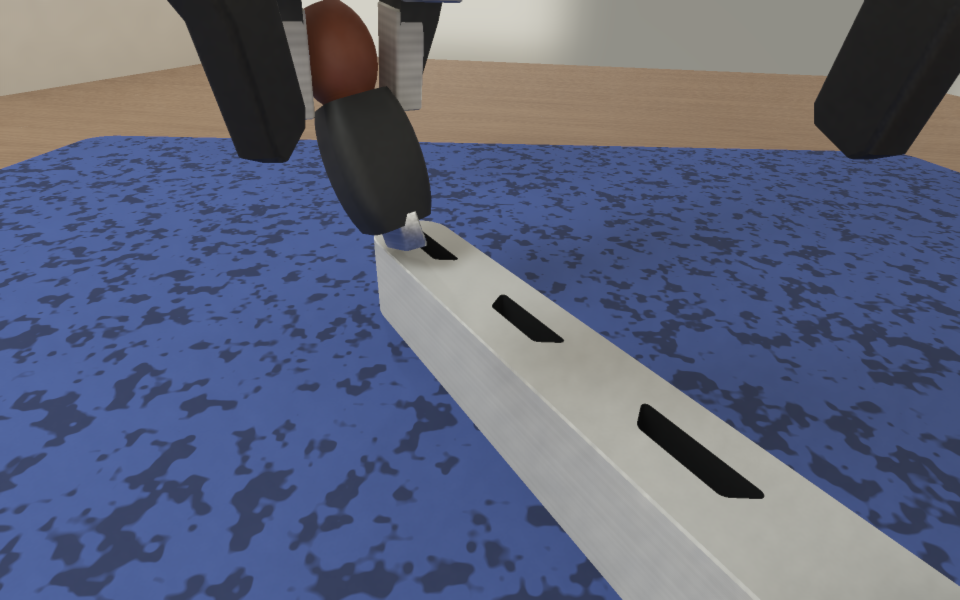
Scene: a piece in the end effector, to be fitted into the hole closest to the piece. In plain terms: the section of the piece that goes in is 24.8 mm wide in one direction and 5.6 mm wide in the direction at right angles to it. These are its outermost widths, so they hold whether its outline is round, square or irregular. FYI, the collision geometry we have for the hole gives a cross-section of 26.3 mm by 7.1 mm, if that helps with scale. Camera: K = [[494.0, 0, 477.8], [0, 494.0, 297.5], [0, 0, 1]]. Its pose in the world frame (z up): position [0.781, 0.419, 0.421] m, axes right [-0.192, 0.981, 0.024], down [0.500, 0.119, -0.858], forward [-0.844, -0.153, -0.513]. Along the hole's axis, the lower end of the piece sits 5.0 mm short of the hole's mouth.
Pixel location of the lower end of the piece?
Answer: [404, 245]
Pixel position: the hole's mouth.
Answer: [430, 246]
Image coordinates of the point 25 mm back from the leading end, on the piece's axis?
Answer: [374, 166]
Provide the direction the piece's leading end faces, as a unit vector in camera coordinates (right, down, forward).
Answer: [0.29, 0.90, 0.34]
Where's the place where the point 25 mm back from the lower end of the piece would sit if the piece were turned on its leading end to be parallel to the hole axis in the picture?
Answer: [399, 165]
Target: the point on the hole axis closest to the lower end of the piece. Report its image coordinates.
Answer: [429, 232]
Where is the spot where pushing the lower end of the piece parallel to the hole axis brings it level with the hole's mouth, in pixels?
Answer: [405, 260]
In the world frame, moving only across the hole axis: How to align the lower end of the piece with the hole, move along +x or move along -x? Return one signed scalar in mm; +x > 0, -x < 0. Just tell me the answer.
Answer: -12
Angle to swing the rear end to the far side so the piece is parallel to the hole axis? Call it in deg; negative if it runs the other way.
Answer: -13
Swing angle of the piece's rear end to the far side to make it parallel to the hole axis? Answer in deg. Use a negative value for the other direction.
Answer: -13
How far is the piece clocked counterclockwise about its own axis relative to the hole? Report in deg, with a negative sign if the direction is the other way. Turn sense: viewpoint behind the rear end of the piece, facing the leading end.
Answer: 0
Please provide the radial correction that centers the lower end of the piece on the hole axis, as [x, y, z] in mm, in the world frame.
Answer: [-12.1, 4.8, 0.0]
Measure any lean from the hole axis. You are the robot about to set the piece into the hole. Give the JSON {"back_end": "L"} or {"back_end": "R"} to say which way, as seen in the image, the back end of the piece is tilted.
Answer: {"back_end": "L"}
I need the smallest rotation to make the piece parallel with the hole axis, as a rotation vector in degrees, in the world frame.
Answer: [-20, 6, 0]
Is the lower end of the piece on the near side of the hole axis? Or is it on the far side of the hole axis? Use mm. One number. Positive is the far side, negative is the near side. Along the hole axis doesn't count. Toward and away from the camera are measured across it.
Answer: -10
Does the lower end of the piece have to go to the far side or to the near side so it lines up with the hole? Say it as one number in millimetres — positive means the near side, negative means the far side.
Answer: -10
